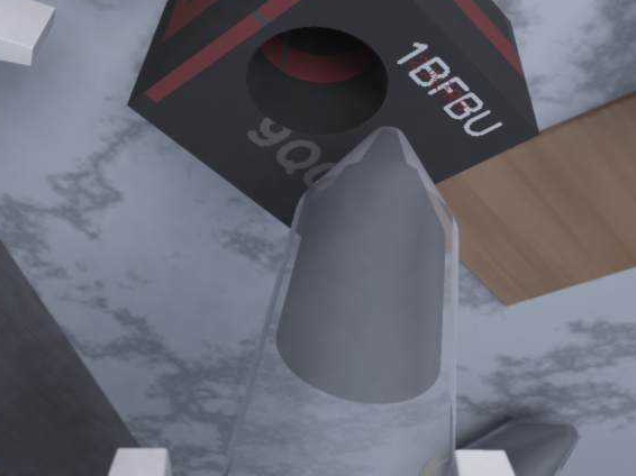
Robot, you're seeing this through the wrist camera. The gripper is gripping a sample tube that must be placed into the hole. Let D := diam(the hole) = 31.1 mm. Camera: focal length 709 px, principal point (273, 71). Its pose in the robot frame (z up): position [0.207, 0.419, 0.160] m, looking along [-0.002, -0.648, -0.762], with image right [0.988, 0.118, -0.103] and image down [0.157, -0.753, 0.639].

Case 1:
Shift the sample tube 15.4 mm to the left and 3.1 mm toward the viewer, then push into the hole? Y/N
No. Swing the sample tube's tail end 7° to the right and 6° away from the viewer, pivoting on its tip. Then make that move, and push it straight in.
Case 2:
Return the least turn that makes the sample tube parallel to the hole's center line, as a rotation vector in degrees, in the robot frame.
[4, 8, 0]
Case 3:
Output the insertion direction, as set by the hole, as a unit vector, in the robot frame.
[0.00, 0.00, -1.00]
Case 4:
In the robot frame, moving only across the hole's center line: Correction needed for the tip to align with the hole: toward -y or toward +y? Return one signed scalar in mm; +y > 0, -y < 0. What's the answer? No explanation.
0.4
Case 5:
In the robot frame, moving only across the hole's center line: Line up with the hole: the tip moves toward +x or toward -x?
-x
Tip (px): (388, 139)
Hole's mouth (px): (316, 84)
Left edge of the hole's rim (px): (246, 81)
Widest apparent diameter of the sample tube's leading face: 35 px
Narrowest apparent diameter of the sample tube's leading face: 27 px
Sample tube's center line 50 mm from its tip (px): (356, 352)
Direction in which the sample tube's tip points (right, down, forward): [0.22, -0.55, 0.80]
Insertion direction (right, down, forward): [0.10, -0.64, 0.76]
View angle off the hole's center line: 41°
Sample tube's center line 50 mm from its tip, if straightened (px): (395, 376)
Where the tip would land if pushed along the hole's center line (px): (387, 96)
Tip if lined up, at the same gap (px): (312, 126)
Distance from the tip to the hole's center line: 15.7 mm
